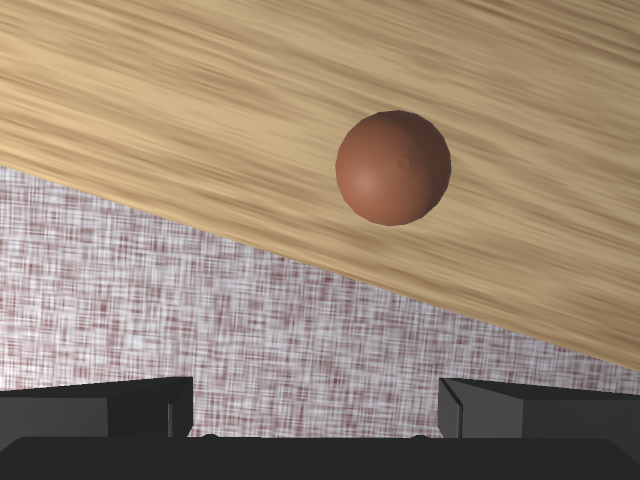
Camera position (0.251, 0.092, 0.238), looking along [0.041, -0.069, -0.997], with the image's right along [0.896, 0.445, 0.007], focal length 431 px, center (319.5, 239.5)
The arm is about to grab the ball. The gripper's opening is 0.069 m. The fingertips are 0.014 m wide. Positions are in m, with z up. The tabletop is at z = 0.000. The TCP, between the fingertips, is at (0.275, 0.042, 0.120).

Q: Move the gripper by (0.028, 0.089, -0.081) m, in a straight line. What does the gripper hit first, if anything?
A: The ball
